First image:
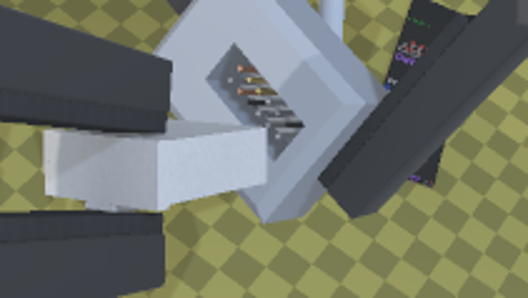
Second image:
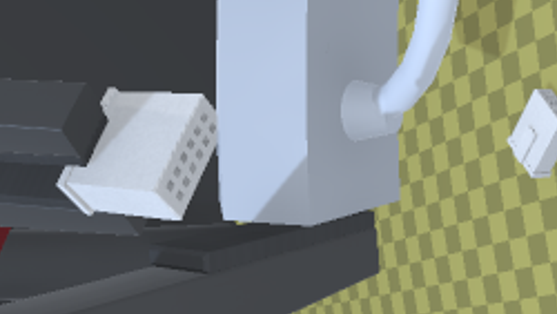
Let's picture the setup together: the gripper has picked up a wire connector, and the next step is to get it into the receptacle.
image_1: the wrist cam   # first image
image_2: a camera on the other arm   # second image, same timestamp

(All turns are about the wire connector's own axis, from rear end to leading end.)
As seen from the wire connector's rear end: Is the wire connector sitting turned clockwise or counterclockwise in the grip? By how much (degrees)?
Clockwise, 3°
